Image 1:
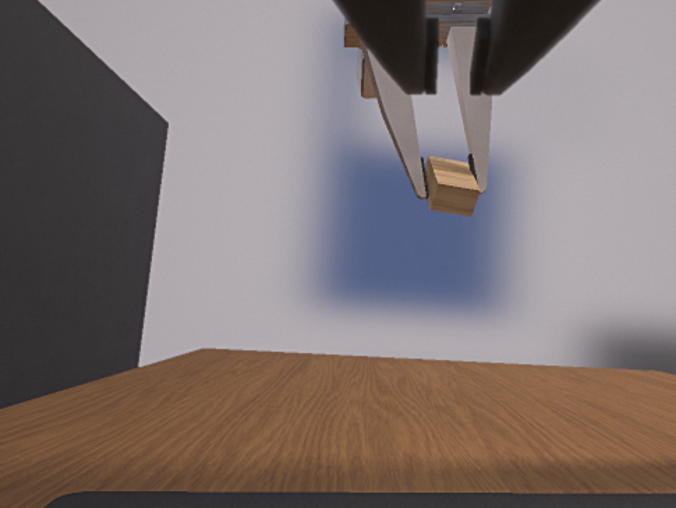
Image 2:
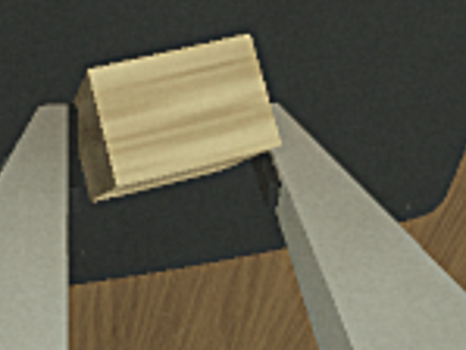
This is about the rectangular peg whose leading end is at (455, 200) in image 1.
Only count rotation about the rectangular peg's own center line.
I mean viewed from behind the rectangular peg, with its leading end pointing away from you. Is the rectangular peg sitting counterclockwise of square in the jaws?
yes

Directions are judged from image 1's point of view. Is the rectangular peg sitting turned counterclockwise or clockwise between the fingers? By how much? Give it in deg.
13° clockwise

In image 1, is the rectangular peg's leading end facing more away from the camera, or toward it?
toward

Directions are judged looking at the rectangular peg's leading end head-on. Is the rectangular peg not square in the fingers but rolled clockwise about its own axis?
yes

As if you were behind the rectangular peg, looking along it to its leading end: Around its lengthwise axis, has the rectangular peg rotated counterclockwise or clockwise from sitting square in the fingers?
counterclockwise
